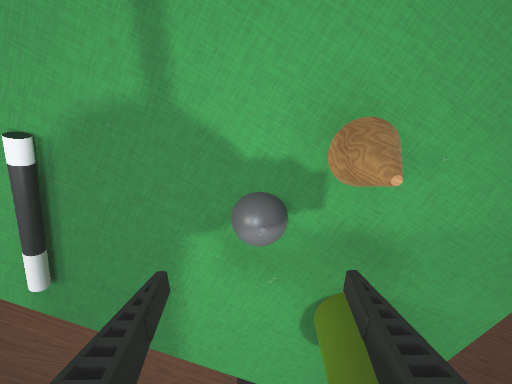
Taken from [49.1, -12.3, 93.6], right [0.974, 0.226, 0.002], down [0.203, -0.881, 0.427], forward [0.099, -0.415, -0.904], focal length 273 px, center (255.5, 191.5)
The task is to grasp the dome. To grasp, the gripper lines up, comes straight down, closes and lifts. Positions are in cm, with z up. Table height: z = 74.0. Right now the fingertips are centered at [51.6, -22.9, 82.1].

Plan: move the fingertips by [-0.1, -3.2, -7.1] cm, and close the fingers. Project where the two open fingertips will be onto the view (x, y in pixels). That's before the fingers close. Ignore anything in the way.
[188, 248] and [304, 248]

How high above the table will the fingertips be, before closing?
1.0 cm

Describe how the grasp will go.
A finger catches its edge, and pushes it aside.

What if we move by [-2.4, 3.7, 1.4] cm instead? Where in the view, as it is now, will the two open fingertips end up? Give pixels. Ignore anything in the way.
[113, 231] and [332, 230]

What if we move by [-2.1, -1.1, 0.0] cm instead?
[129, 289] and [302, 288]

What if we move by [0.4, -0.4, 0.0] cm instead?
[176, 288] and [349, 286]
